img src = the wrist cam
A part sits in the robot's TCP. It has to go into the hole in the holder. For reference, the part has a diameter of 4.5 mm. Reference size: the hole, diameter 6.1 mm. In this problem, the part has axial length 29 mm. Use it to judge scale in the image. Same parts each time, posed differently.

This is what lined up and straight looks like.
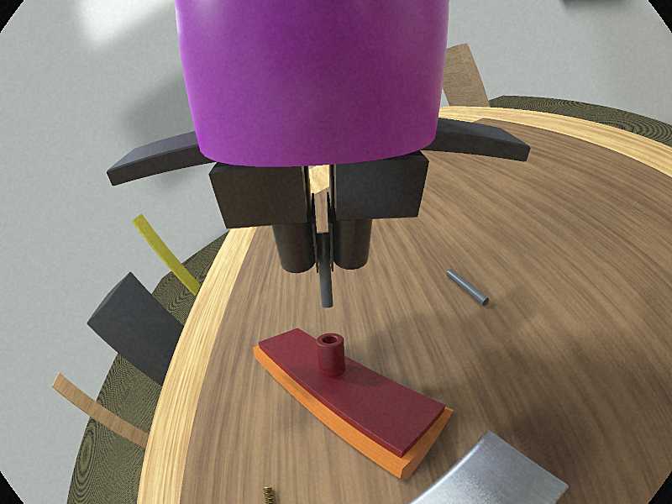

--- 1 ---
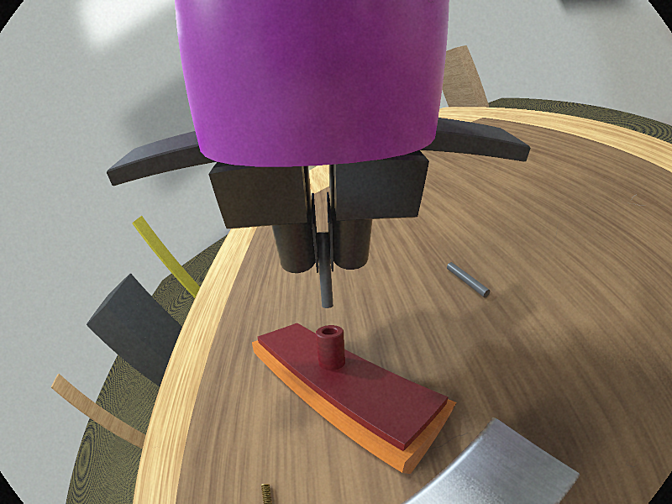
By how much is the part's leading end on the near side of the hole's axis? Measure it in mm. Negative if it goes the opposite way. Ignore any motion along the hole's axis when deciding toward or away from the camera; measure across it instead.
0.5
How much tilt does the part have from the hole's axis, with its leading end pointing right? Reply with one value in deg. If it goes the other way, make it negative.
0
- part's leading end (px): x=327, y=306
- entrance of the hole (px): x=329, y=330

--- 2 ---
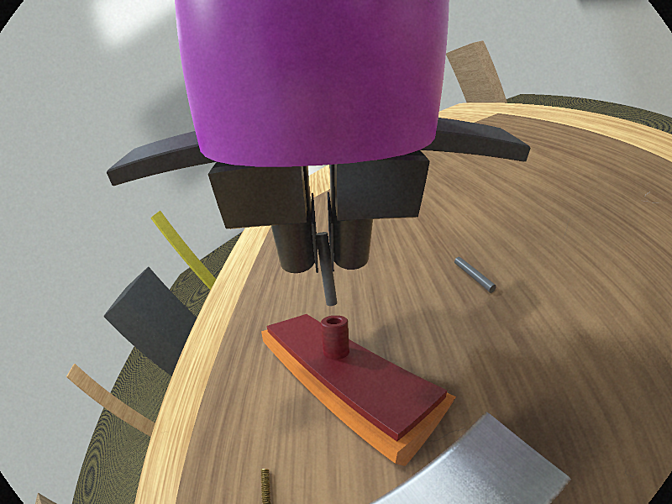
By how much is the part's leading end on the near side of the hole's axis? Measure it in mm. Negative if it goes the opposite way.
1.6
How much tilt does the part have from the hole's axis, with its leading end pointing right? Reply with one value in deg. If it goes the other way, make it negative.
4
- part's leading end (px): x=331, y=303
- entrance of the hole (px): x=334, y=320

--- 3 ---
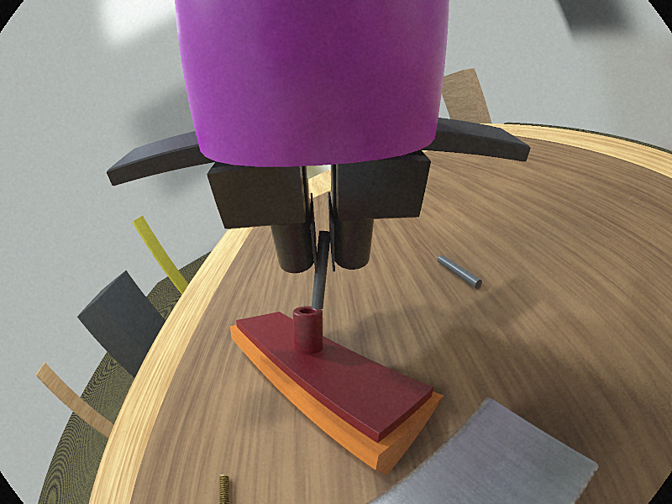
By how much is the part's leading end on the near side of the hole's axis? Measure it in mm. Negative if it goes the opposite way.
1.4
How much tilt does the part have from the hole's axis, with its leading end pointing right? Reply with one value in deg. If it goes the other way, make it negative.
-6
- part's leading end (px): x=317, y=307
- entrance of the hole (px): x=307, y=310
